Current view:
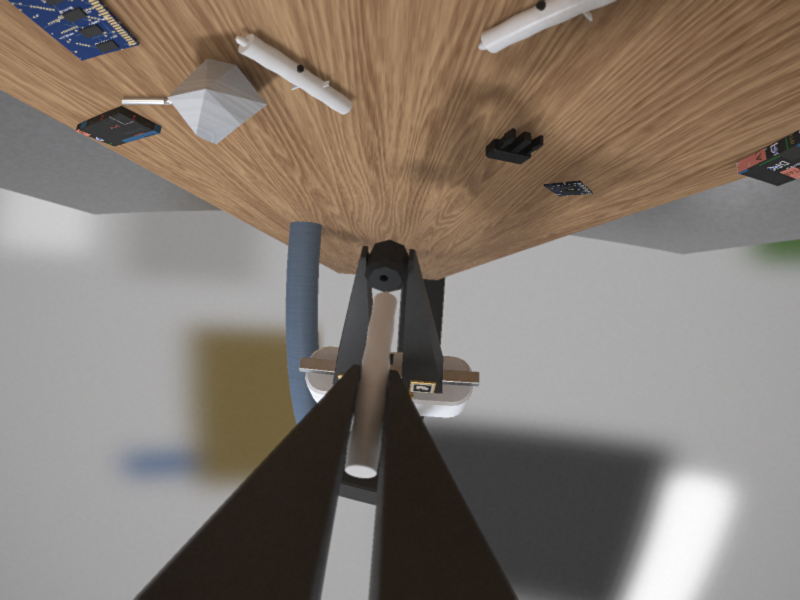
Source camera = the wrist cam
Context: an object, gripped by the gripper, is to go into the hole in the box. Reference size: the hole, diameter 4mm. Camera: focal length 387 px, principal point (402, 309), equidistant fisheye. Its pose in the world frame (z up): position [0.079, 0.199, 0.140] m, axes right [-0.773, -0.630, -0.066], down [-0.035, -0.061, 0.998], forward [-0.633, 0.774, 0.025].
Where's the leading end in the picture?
(386, 292)
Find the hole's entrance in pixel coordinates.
(383, 278)
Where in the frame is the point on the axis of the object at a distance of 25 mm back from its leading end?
(380, 335)
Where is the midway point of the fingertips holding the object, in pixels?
(374, 376)
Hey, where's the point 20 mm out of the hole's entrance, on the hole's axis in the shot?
(378, 309)
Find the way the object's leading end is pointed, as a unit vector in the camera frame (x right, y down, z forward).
[0.07, -0.68, 0.73]
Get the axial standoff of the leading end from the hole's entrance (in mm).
9.7
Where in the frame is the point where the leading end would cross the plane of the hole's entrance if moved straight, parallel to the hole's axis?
(388, 278)
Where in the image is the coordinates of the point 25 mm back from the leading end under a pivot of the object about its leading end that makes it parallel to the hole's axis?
(380, 337)
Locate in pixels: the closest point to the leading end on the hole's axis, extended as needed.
(381, 292)
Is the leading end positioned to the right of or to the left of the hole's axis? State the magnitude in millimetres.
2.1 mm right
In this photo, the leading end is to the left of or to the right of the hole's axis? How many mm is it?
2.1 mm right
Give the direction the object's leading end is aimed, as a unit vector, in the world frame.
[-0.49, 0.57, -0.66]
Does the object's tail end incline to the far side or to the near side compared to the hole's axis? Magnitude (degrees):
2° to the near side
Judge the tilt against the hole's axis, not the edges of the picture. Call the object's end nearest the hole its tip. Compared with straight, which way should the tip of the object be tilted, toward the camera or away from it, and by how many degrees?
Toward the camera, 2°
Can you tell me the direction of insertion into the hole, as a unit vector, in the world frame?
[-0.48, 0.55, -0.69]
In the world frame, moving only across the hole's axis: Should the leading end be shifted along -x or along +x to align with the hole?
+x
